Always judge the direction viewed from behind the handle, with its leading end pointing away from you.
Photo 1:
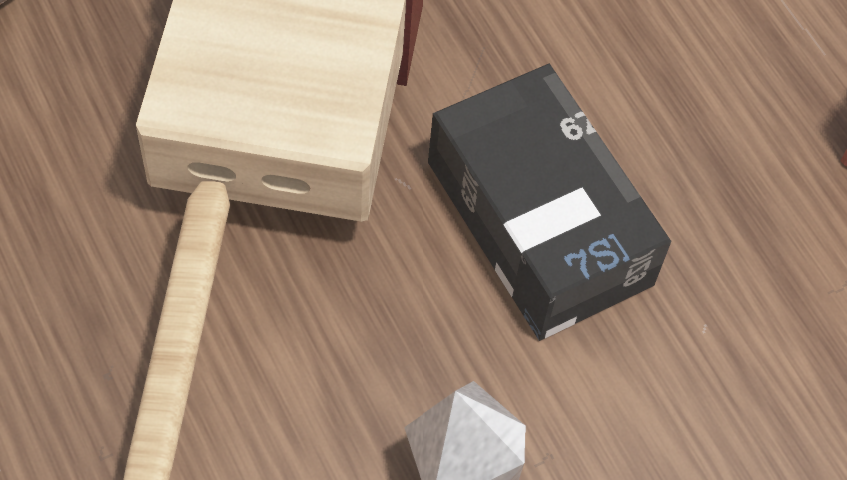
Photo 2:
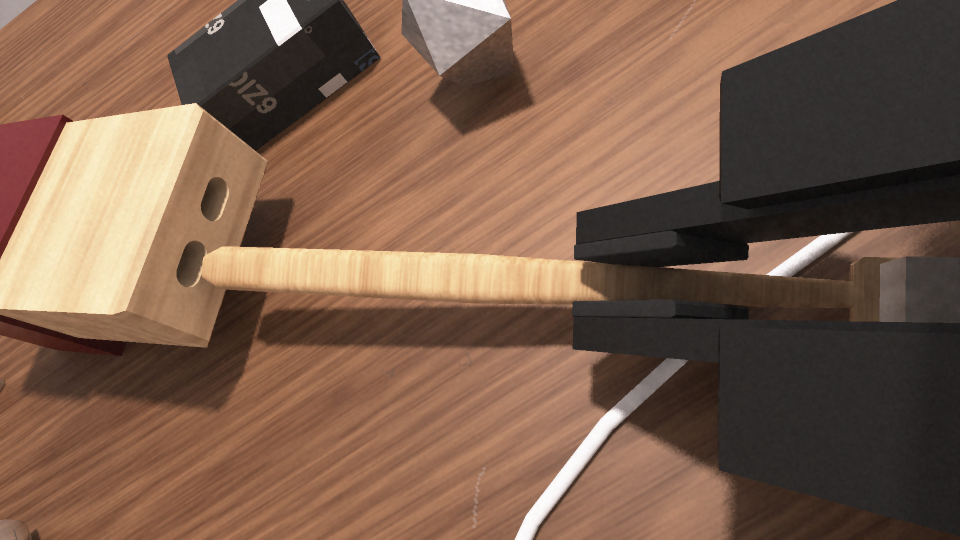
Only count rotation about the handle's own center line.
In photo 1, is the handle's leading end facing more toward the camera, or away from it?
Away
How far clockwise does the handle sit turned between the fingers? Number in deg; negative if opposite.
0
